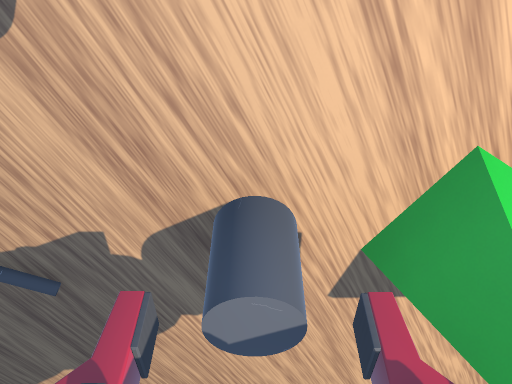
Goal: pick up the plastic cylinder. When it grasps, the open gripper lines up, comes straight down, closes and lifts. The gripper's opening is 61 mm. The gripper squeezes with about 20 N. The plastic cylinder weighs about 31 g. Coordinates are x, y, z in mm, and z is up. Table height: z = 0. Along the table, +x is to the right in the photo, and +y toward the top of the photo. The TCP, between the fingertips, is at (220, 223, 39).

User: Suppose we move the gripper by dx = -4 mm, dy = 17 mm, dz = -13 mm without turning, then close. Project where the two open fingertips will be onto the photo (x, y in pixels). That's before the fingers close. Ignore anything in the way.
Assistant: (142, 237) and (344, 238)

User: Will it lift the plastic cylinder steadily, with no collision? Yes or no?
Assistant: No

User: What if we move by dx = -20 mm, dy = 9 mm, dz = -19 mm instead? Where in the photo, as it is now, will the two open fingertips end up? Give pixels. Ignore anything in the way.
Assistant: (101, 242) and (288, 243)
